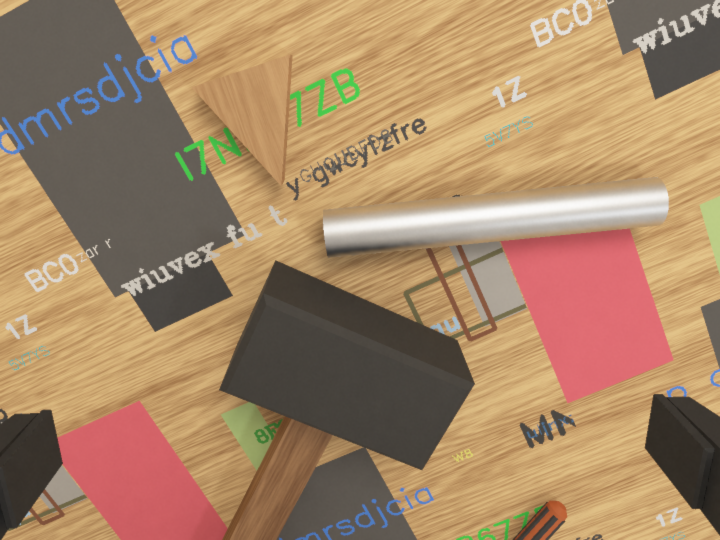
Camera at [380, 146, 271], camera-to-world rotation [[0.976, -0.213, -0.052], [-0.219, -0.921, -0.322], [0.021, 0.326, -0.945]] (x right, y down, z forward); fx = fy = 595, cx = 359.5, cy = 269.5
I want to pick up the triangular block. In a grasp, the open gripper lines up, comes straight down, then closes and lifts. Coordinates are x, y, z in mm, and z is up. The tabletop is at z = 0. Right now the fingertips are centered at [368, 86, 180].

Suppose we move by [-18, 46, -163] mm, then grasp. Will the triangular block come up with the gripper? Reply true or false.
false

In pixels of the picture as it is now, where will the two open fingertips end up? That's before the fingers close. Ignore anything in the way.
[155, 119] and [409, 114]

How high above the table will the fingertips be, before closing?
16 mm
